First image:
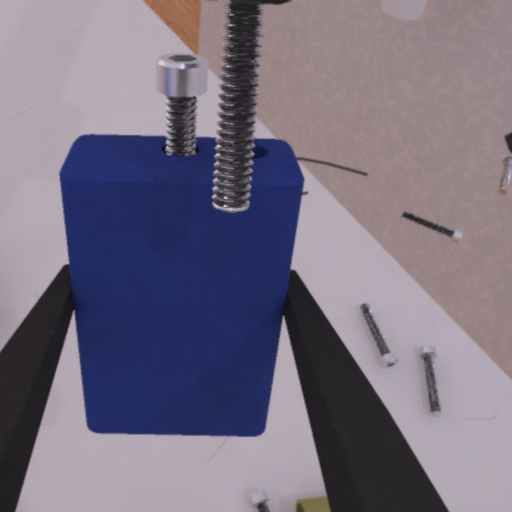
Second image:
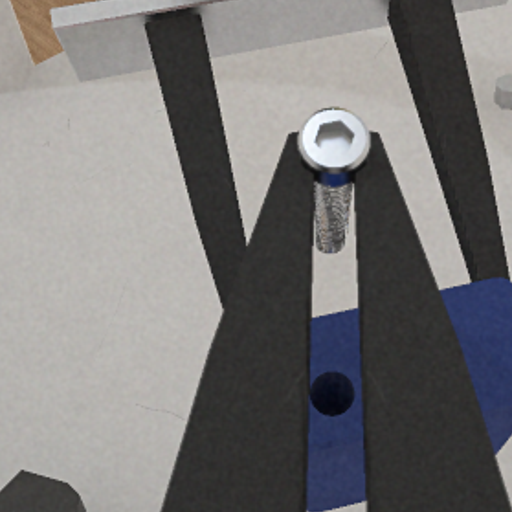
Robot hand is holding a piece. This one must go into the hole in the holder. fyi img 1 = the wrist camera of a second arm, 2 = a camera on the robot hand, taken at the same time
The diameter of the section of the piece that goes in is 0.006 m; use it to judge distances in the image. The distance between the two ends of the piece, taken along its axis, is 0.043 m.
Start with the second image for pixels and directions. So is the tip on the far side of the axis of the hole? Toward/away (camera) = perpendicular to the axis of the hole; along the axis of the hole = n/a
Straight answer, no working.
yes
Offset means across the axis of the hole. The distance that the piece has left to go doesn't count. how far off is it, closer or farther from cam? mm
farther, 26.8 mm
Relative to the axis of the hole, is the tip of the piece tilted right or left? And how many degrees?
1° left
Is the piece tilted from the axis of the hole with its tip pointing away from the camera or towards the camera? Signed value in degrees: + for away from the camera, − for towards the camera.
7
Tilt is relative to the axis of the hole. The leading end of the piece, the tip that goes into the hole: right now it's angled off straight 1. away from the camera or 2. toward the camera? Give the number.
1
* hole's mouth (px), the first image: (250, 151)
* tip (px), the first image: (230, 206)
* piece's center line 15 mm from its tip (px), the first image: (237, 106)
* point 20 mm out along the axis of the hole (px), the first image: (260, 41)
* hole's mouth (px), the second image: (332, 393)
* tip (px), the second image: (329, 238)
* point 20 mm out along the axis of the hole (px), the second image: (331, 356)
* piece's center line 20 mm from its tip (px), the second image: (331, 199)
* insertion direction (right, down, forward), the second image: [-0.01, 0.47, 0.88]
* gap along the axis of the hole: 1.2 mm
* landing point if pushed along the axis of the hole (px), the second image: (329, 241)
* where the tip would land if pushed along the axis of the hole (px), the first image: (229, 213)
